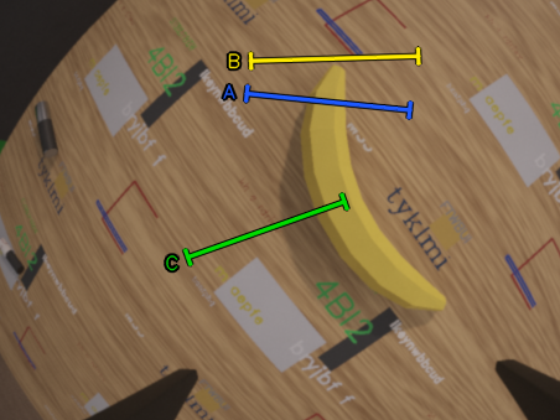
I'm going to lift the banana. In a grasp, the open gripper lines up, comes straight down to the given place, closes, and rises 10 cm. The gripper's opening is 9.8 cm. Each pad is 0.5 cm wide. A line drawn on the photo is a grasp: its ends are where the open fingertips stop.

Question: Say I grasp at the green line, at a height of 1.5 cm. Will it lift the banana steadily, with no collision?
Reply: No
